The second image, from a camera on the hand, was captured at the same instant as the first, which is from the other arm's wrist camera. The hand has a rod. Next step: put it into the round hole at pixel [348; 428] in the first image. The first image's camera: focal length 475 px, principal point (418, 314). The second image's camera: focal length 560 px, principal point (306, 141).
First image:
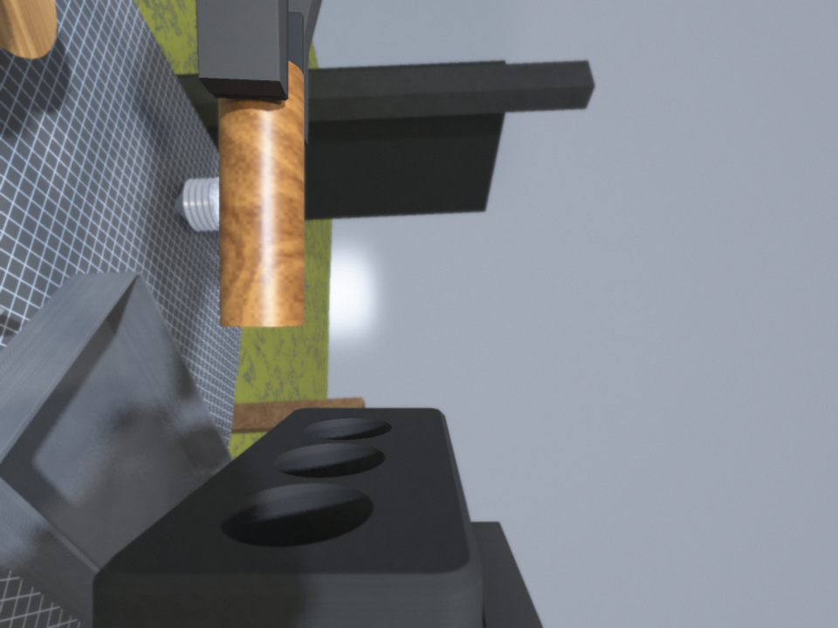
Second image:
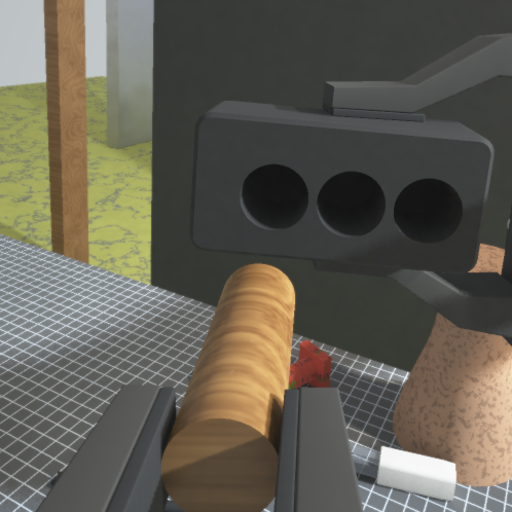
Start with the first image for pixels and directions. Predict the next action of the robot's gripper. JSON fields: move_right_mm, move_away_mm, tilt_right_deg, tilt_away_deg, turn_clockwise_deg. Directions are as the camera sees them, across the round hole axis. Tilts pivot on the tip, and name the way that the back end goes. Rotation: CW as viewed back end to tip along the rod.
{"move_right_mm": 16.2, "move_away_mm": -4.4, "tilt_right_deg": 0, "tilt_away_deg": 0, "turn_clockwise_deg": 0}
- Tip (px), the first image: (263, 325)
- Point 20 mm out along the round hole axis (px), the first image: (348, 325)
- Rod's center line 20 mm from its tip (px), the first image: (262, 223)
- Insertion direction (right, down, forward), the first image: [0.00, 1.00, 0.01]
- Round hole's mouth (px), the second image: (274, 197)
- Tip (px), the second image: (258, 297)
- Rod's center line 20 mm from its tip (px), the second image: (247, 348)
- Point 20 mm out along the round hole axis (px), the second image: (267, 224)
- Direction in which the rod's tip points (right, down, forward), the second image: [0.02, -0.19, 0.98]
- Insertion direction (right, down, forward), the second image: [0.02, -0.19, 0.98]
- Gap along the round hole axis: 20.0 mm
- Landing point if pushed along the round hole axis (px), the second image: (266, 261)
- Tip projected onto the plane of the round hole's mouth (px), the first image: (263, 427)
